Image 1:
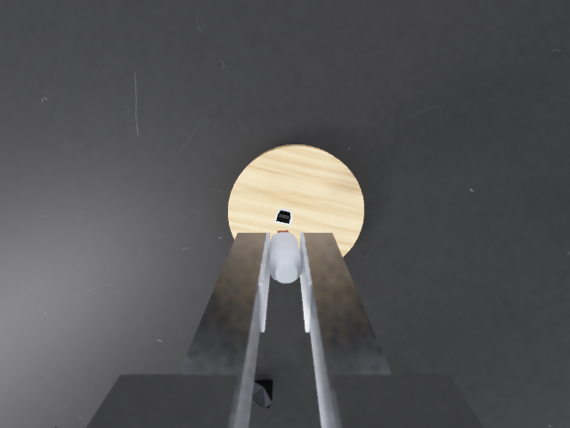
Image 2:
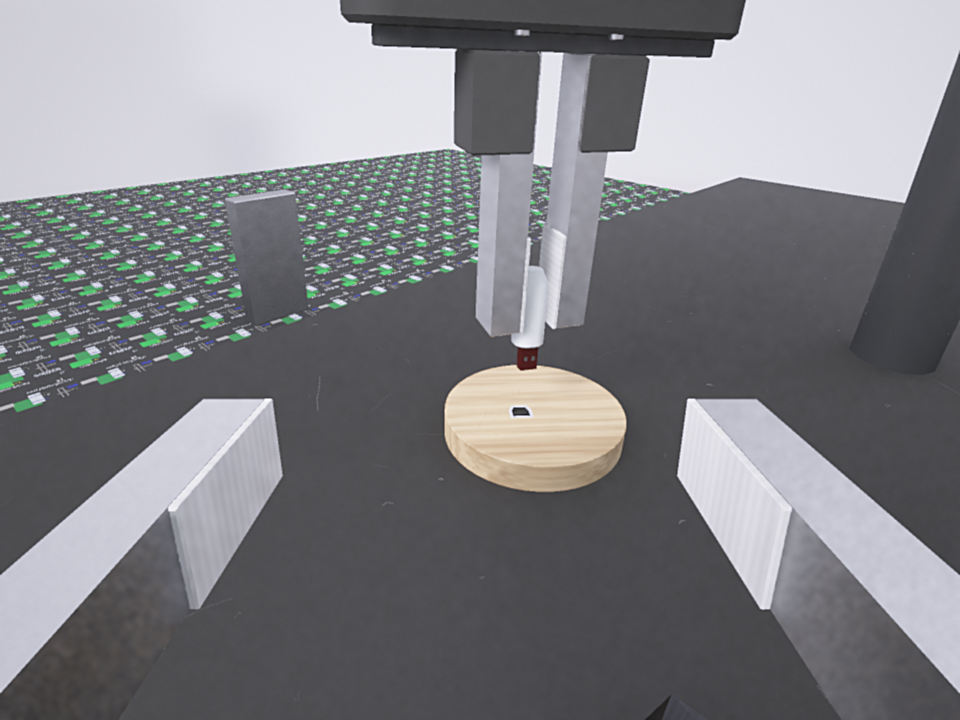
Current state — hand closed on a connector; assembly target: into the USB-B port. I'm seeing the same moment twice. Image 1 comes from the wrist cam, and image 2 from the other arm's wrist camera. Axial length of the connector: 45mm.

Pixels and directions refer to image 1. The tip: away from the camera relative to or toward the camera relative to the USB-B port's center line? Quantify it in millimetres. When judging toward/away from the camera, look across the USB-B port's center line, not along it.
Away, 2.5 mm
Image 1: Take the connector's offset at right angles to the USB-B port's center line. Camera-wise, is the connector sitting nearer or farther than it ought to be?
farther
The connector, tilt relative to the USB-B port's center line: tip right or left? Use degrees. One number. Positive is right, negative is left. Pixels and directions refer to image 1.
-2
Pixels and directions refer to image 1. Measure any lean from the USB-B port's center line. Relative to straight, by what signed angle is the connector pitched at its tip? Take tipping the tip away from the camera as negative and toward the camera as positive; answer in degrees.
-5°
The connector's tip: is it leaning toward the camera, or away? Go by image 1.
away
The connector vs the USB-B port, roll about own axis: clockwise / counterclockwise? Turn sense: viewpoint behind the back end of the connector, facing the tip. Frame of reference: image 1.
Counterclockwise
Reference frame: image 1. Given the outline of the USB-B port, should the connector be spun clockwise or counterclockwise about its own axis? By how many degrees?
Clockwise, 13°
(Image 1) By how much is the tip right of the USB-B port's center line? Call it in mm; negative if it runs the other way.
-0.7
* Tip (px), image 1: (282, 236)
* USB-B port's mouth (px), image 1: (284, 216)
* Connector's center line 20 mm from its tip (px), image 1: (284, 249)
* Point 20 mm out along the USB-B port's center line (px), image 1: (284, 228)
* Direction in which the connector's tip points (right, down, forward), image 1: [-0.04, -0.23, 0.97]
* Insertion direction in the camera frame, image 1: [-0.01, -0.32, 0.95]
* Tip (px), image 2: (525, 367)
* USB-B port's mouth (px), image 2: (520, 411)
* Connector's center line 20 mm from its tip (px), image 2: (528, 325)
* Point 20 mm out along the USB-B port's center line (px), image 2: (523, 375)
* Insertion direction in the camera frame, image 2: [-0.04, 0.88, 0.48]
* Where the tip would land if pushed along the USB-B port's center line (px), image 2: (521, 414)
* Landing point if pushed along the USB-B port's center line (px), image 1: (282, 220)
